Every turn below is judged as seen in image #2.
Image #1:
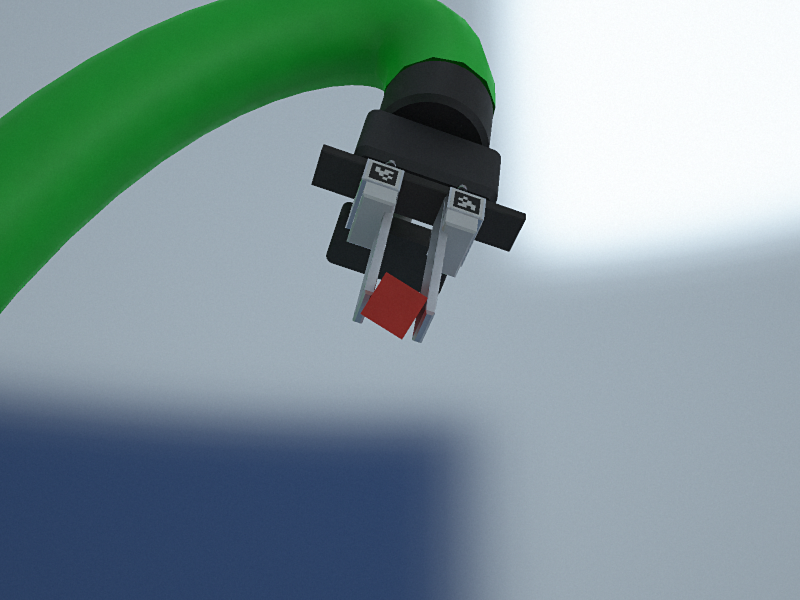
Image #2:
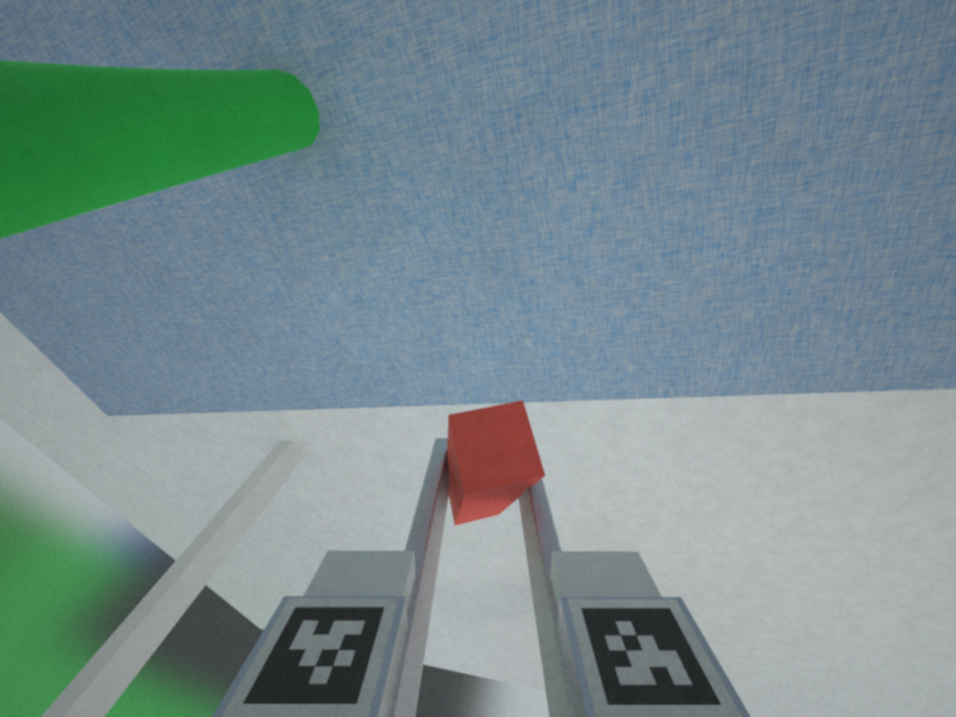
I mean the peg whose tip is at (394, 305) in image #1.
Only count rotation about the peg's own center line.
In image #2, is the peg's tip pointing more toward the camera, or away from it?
Away
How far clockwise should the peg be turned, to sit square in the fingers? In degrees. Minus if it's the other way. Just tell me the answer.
14
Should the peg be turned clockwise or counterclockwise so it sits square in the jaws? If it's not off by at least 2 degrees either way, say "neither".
Clockwise
